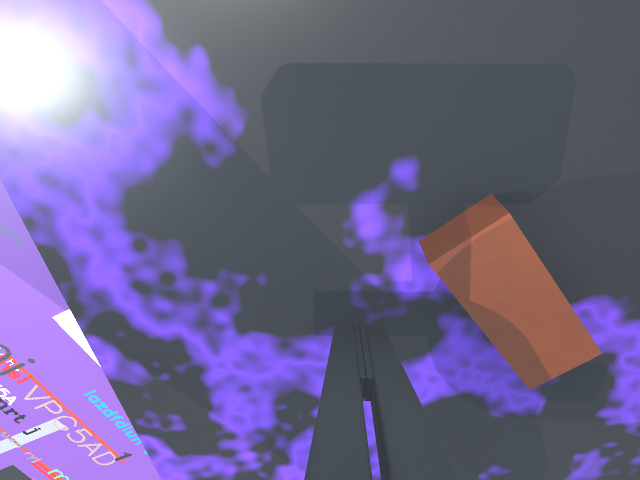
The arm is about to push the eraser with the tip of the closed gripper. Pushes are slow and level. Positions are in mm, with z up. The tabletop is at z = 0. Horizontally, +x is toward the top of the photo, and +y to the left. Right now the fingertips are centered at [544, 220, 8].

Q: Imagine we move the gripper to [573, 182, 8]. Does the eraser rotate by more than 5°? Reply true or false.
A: true
